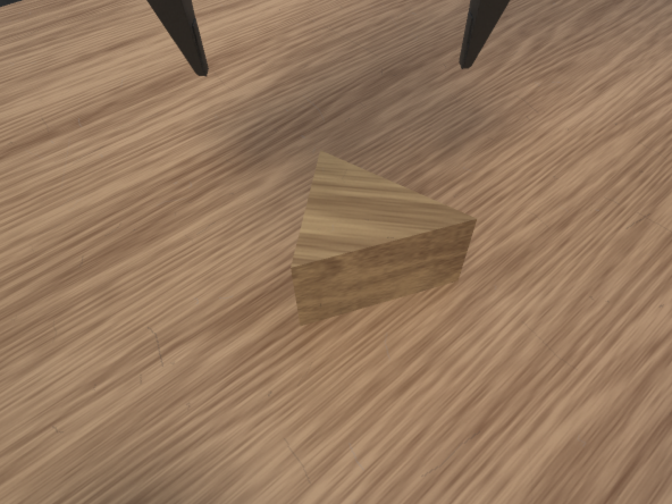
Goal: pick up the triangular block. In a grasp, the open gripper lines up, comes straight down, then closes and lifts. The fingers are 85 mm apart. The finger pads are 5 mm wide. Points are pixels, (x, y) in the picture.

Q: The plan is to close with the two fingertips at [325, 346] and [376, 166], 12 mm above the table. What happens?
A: It's held firmly, and lifts cleanly.
